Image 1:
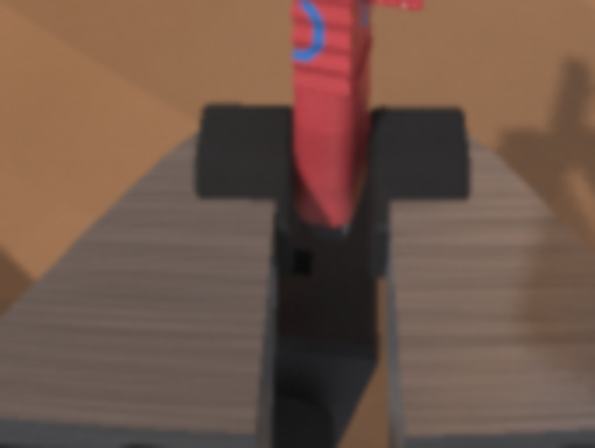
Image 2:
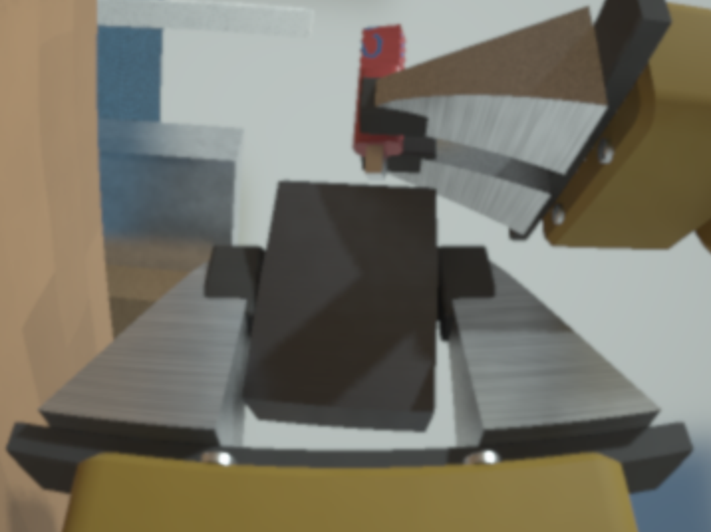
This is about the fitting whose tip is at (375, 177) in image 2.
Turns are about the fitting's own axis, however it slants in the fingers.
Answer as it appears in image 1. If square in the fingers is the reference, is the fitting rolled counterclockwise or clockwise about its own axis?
clockwise
